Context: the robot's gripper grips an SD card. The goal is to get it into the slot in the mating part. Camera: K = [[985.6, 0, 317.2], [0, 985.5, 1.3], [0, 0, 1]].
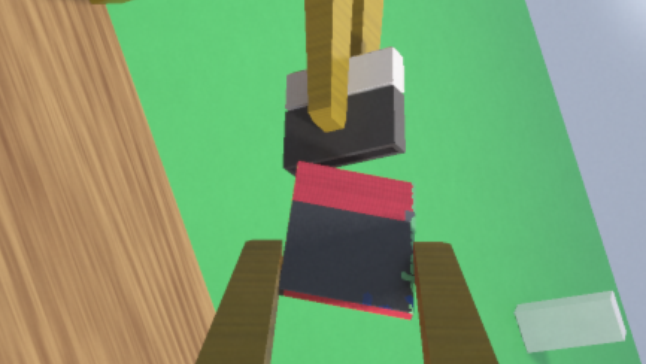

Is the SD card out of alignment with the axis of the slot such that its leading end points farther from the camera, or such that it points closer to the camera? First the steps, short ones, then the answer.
If it were straight, the SD card would be seen about 66° from end-on
It's seen about 44° from end-on
Its back end leans 66 - 44 = 22° closer to the camera, so its leading end points farther from the camera
Answer: farther

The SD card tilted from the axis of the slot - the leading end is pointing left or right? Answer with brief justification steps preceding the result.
Leading end at [356, 175]
30 mm back along its center line: [346, 295]
If it were straight, that would be at [356, 326]
The difference has a component of 10.4 px left
At about 5.55 px/mm, that's 10.4 / 5.55 = 1.9 mm
Its back end leans asin(1.9 / 30) = 4° that way, so its leading end points right
Answer: right

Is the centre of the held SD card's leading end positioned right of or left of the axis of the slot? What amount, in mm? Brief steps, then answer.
Leading end at [356, 175], slot at [343, 160]
Gap along the axis ≈ 7.7 mm
Pushed straight in, it lands at [356, 140]
Its miss has a component of 13.2 px right
Scale that way ≈ 4.77 px/mm
Offset = 13.2 / 4.77 = 2.8 mm
Answer: 2.8 mm right

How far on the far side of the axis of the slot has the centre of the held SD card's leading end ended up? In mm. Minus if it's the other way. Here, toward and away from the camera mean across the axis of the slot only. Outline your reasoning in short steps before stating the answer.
Leading end at [356, 175], slot at [343, 160]
Gap along the axis ≈ 7.7 mm
Pushed straight in, it lands at [356, 140]
Its miss has a component of 20.3 px closer to the camera
Scale that way ≈ 2.08 px/mm
Offset = 20.3 / 2.08 = 9.8 mm
Answer: -9.8

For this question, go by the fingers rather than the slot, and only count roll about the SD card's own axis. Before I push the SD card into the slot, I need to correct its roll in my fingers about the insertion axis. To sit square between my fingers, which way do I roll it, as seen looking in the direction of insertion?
Counterclockwise

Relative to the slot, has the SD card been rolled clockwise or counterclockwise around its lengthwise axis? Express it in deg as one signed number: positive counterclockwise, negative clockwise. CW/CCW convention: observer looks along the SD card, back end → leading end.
-38

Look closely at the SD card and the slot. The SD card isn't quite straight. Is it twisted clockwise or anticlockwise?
clockwise

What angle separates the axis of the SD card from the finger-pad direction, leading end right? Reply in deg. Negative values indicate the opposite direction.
4

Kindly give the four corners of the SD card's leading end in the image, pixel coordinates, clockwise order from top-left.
[298, 160], [415, 182], [413, 189], [296, 167]

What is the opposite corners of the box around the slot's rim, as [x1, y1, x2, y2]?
[290, 146, 398, 173]

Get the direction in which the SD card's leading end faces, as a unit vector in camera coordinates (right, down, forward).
[0.09, -0.56, 0.82]

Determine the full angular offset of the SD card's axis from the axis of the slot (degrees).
22
